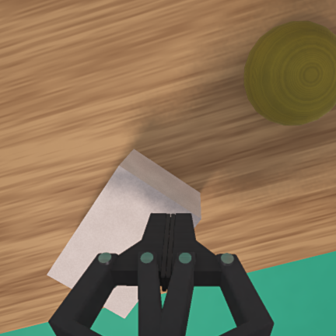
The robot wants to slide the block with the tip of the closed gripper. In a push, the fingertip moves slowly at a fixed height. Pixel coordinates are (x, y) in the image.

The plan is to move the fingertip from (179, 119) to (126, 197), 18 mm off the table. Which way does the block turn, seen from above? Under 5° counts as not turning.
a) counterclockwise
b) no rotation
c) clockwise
a
